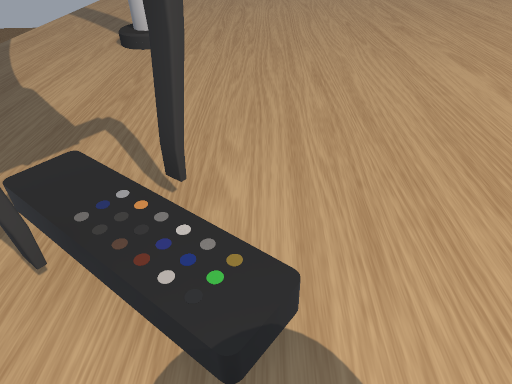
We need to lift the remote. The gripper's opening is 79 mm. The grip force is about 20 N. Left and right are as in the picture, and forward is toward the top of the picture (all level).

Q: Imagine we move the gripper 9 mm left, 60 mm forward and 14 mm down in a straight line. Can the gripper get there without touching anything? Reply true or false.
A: false
